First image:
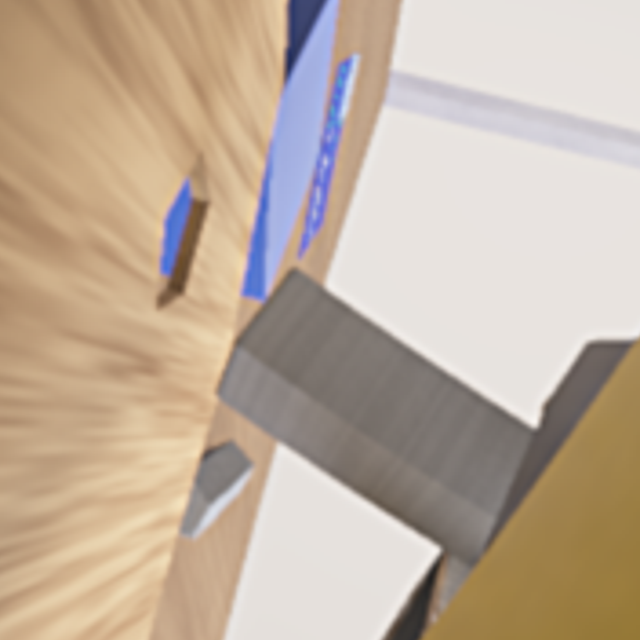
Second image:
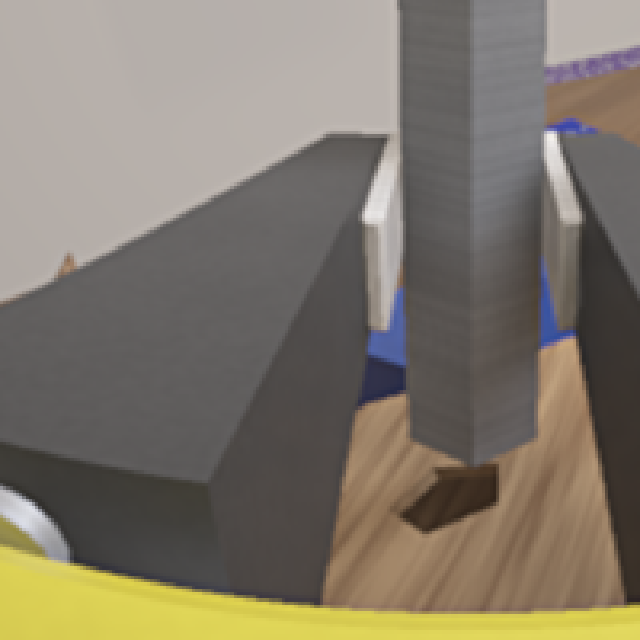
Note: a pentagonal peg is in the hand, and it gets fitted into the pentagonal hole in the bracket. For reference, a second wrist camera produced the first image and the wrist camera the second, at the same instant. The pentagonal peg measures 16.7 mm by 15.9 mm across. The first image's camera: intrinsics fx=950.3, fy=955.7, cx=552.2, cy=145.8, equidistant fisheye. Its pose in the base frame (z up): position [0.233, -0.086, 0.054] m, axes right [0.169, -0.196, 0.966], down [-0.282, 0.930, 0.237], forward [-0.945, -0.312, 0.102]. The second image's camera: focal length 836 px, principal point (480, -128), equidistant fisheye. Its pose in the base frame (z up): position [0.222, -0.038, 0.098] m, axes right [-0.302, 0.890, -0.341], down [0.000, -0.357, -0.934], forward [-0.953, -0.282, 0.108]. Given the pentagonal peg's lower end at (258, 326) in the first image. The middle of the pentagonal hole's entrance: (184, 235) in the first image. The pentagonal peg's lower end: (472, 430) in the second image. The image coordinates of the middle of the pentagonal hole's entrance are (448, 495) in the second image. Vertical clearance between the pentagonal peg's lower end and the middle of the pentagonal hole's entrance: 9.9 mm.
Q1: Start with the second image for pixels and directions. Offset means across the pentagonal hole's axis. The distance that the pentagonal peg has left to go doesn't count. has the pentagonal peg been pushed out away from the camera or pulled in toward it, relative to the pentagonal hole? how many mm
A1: pulled in toward the camera, 2.3 mm

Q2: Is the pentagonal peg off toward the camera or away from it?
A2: toward

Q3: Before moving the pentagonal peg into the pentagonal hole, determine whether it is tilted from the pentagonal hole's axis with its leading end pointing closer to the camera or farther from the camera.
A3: farther

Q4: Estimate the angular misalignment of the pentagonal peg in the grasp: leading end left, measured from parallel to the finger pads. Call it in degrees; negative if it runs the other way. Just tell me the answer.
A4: 0

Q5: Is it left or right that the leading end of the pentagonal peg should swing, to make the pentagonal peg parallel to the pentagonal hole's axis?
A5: right

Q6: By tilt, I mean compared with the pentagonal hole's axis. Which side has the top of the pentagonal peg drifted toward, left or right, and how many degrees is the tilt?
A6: Right, 18°

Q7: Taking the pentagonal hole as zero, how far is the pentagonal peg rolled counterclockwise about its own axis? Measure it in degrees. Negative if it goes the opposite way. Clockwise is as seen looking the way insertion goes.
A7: 18

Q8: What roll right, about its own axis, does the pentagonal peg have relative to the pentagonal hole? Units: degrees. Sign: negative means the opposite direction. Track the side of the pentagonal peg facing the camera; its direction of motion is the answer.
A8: 18
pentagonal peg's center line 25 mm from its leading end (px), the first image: (457, 461)
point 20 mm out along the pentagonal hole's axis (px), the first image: (366, 282)
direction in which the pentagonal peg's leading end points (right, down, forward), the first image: [-0.83, -0.56, 0.00]
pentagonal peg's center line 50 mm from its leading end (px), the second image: (472, 81)
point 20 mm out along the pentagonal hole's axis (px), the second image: (394, 384)
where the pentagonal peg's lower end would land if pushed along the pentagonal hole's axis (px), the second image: (497, 484)
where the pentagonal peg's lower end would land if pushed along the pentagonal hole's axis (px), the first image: (170, 302)

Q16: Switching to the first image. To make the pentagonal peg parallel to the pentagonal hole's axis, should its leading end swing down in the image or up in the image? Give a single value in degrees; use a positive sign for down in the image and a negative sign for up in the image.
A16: 21

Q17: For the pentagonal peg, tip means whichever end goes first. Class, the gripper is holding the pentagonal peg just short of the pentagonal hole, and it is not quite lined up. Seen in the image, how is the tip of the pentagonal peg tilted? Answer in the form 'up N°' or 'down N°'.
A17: up 21°
